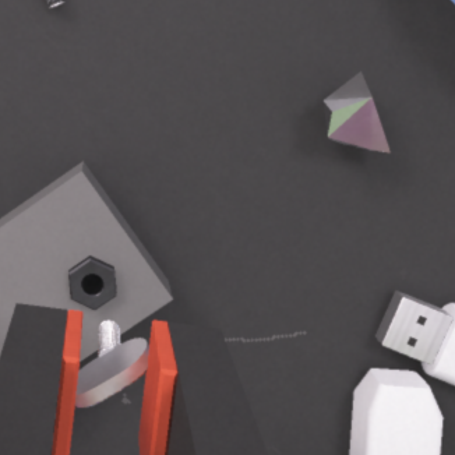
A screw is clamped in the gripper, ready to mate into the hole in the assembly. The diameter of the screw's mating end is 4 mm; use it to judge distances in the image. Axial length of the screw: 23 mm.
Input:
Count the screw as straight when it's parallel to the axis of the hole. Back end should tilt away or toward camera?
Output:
away
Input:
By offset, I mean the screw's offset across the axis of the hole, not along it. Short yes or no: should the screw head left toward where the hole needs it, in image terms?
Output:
Yes
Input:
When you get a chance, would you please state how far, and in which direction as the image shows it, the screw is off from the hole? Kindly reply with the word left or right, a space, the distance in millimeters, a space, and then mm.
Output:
right 3.4 mm
